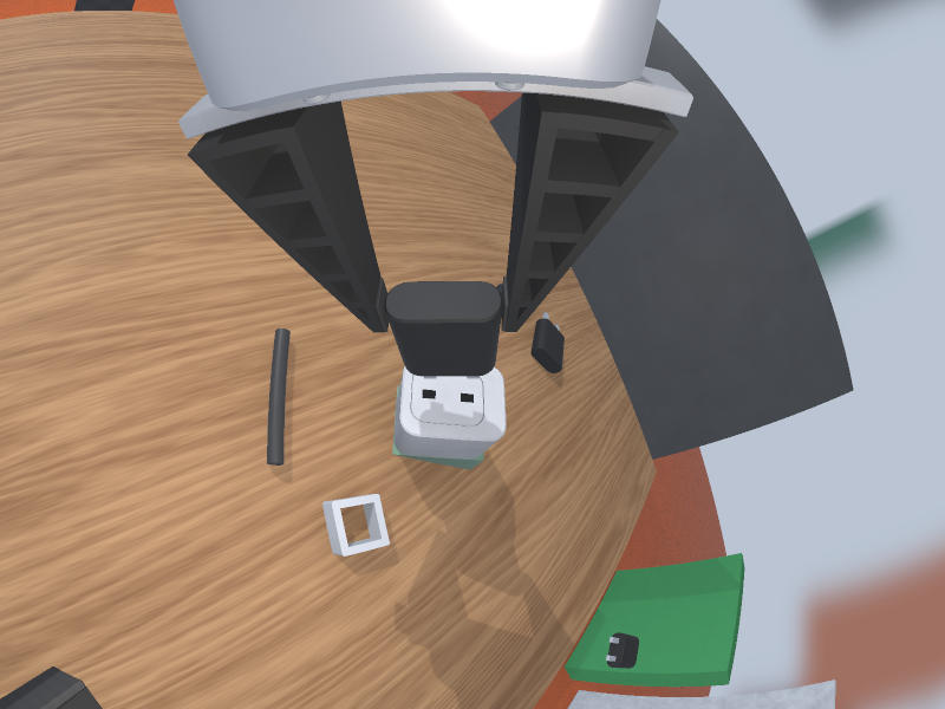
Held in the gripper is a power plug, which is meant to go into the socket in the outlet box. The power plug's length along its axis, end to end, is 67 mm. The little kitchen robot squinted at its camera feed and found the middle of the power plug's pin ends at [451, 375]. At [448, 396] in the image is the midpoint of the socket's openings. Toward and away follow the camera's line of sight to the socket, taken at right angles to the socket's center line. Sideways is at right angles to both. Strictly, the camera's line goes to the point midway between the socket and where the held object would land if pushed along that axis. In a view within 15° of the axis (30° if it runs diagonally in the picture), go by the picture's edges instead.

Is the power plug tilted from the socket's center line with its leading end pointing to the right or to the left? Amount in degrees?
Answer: 13° right
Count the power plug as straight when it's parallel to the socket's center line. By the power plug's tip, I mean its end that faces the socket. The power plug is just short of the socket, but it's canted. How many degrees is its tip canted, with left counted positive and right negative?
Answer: -13°
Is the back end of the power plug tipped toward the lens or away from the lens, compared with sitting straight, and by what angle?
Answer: Toward the lens, 8°
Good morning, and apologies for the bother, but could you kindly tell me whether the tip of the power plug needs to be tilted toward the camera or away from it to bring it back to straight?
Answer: Toward
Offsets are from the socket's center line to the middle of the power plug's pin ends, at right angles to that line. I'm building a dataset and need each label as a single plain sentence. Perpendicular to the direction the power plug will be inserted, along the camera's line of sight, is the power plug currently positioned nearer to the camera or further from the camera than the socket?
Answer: It is positioned further from the camera.
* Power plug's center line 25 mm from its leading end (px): [449, 352]
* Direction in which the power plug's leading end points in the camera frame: [0.00, 0.46, 0.89]
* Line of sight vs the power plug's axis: 24°
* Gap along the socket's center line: 19.6 mm
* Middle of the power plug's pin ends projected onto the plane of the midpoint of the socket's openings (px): [444, 389]
